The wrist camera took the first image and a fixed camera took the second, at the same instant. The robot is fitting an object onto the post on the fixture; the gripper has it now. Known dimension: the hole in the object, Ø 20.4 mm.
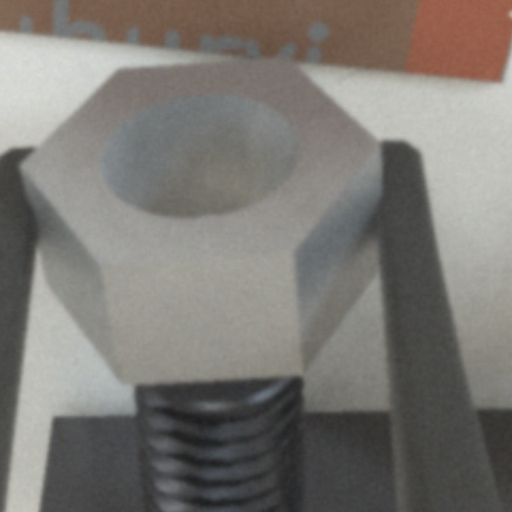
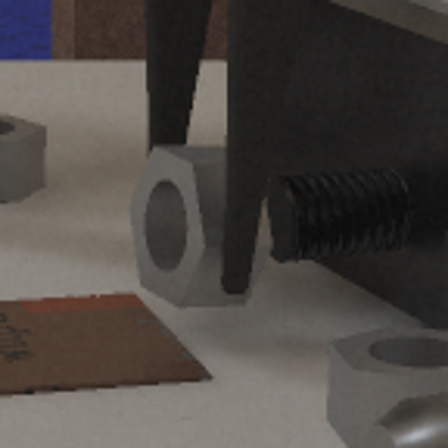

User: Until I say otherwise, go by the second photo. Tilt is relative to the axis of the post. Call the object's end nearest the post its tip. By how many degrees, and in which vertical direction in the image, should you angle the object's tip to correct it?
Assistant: 4° up
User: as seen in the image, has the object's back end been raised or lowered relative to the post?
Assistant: it's been raised.
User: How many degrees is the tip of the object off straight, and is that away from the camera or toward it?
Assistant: 4°, away from the camera
